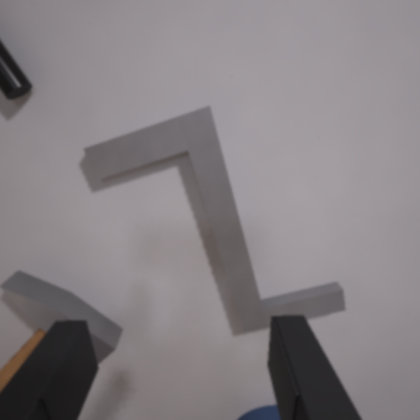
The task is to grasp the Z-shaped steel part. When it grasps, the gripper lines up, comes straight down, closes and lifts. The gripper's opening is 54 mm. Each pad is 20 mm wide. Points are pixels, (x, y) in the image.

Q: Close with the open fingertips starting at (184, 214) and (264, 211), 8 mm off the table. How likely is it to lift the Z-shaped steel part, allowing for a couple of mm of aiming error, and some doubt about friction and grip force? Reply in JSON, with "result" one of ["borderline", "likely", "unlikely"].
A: {"result": "borderline"}
